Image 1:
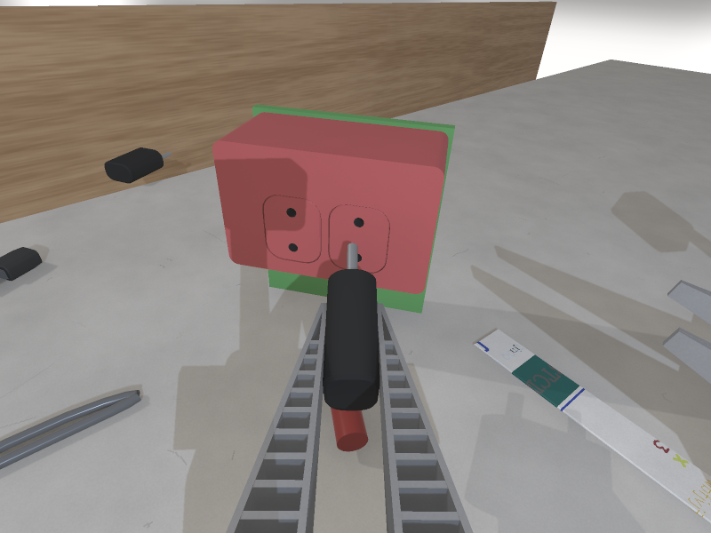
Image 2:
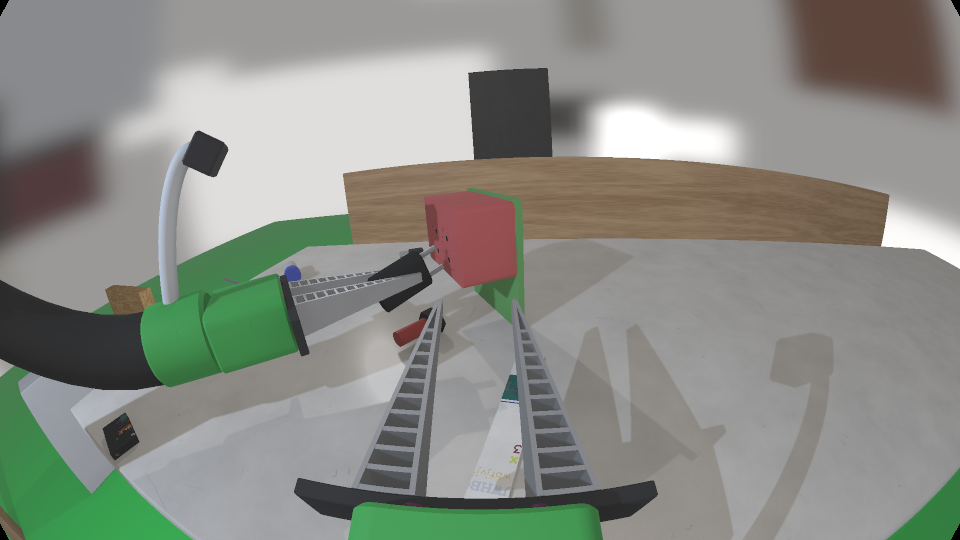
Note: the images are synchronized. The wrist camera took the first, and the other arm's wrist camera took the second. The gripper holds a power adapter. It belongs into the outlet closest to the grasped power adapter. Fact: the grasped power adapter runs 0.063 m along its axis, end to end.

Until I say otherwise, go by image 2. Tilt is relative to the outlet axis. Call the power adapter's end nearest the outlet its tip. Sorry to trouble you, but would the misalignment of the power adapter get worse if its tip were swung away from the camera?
Yes

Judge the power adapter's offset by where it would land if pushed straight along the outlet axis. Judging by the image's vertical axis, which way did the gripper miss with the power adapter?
Down

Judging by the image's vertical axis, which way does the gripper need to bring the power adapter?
Up

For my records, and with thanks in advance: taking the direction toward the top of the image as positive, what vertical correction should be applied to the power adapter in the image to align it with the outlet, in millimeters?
+4.7 mm

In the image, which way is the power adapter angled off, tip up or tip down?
Tip up

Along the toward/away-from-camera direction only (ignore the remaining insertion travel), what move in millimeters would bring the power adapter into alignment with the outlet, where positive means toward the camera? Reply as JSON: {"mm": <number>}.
{"mm": 2.1}

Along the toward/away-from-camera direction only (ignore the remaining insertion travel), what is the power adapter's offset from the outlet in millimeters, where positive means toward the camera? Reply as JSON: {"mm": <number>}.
{"mm": -2.1}

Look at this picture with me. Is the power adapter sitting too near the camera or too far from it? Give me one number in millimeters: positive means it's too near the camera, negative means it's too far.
-2.1 mm
